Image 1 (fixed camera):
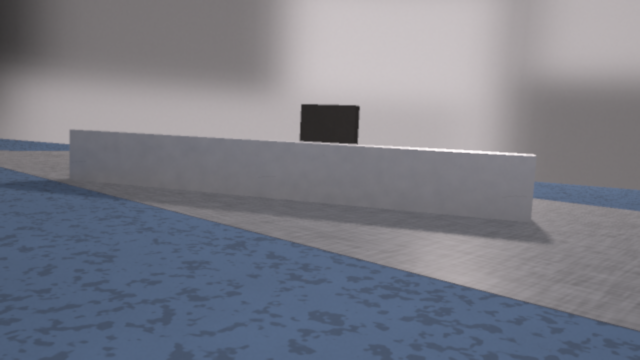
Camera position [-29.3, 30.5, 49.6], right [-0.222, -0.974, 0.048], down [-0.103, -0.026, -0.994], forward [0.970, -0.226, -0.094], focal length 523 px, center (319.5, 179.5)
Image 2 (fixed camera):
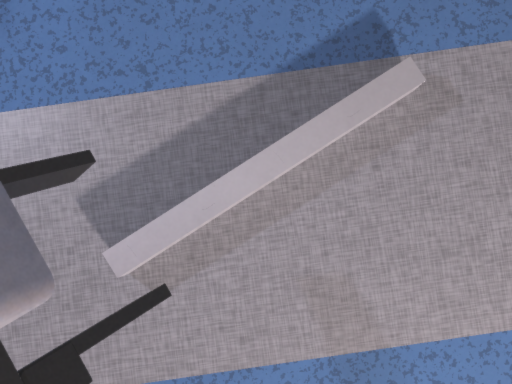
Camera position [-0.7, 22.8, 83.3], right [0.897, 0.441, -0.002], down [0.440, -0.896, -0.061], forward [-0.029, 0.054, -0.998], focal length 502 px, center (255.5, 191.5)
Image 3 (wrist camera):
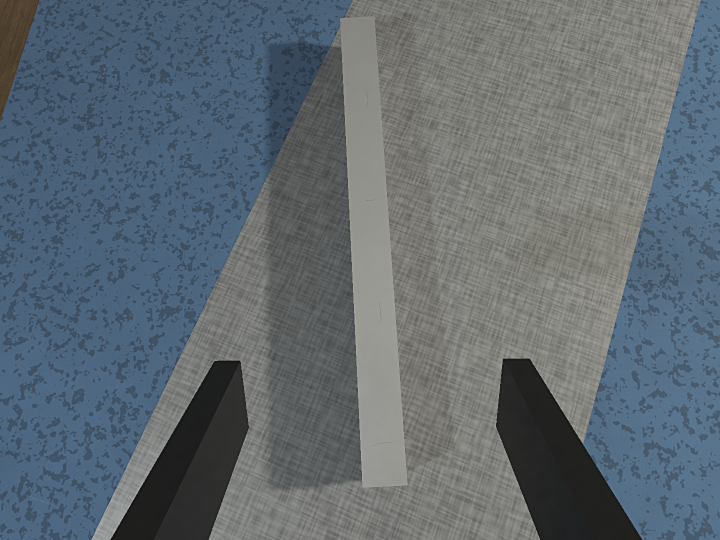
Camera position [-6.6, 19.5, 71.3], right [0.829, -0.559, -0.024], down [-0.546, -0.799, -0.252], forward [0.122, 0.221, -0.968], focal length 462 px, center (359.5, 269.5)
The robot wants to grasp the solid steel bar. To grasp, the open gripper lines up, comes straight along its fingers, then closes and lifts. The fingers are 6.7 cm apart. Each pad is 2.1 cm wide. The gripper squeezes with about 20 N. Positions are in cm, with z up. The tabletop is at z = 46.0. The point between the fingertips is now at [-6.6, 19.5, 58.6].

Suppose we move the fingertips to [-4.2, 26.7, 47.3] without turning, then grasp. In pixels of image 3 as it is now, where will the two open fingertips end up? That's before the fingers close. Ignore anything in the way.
[271, 253] and [394, 251]

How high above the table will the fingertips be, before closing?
1.3 cm

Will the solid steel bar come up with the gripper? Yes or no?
Yes
